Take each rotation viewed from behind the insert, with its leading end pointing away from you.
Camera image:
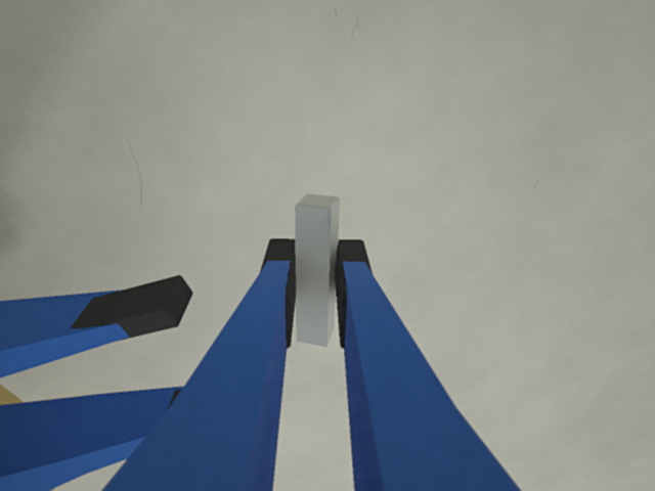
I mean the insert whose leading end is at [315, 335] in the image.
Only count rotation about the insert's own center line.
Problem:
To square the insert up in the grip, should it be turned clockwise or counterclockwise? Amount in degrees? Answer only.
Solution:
Counterclockwise, 16°

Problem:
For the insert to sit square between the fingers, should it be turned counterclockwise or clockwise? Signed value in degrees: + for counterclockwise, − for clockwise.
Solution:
16
